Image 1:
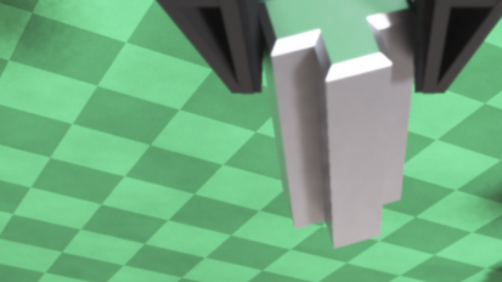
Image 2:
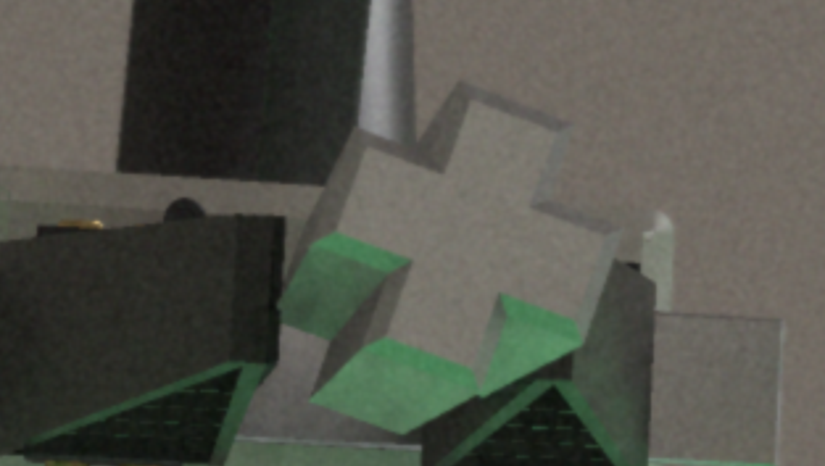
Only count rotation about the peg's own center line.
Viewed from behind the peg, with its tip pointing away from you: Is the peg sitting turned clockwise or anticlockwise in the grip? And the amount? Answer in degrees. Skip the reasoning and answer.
17° anticlockwise
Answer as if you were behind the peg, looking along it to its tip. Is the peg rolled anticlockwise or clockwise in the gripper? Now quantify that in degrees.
17° anticlockwise
